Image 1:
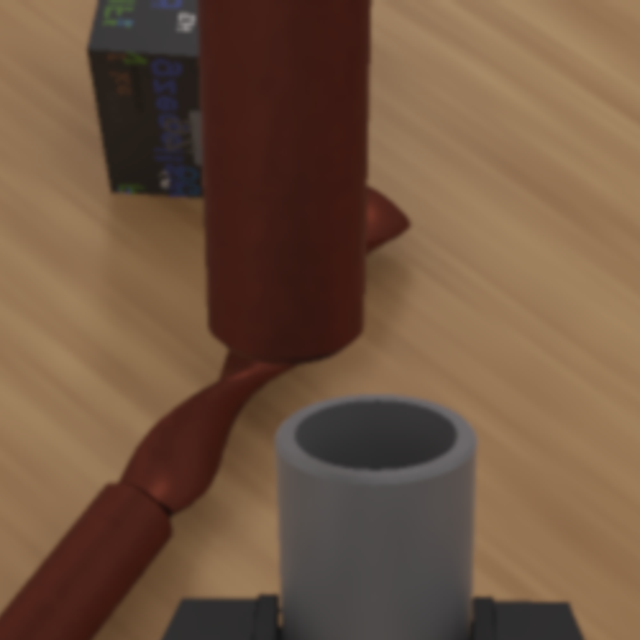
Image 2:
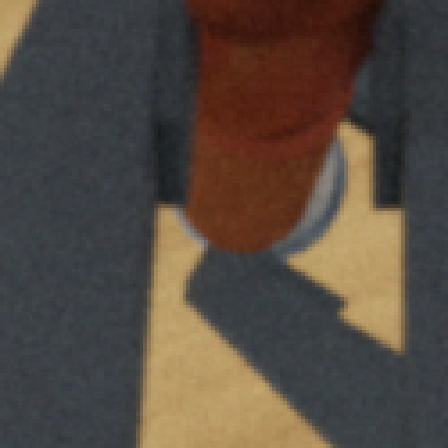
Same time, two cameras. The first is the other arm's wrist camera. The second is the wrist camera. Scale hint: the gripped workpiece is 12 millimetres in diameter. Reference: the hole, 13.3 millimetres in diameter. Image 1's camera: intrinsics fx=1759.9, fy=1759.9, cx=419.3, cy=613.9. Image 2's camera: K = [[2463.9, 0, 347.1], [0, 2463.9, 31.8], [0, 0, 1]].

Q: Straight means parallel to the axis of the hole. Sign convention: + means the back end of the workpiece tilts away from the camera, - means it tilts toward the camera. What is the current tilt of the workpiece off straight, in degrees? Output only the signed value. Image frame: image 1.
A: -3

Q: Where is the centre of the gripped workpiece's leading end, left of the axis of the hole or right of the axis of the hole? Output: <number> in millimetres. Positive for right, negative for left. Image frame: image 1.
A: -7.0

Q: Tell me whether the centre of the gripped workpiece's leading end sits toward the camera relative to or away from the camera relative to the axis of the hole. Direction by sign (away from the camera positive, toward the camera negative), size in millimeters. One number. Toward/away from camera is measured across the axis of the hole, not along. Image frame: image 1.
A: -3.1

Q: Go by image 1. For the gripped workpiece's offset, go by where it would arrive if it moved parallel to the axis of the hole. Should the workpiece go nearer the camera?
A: No

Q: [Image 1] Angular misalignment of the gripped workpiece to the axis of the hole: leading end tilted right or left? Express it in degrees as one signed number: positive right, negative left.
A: -1
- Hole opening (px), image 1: (376, 433)
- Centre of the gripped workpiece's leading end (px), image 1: (286, 337)
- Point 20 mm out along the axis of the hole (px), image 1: (375, 193)
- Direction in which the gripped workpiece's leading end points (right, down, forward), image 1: [-0.04, 0.83, 0.56]
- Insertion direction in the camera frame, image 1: [-0.01, 0.85, 0.52]
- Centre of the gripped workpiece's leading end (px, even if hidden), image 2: (243, 188)
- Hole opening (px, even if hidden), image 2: (251, 122)
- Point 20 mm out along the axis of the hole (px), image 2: (246, 83)
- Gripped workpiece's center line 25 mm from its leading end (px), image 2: (252, 143)
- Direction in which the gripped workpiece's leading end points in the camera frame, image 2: [-0.07, 0.20, 0.98]
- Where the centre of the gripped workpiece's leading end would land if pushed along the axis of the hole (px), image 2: (245, 202)
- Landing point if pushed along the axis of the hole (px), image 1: (289, 451)
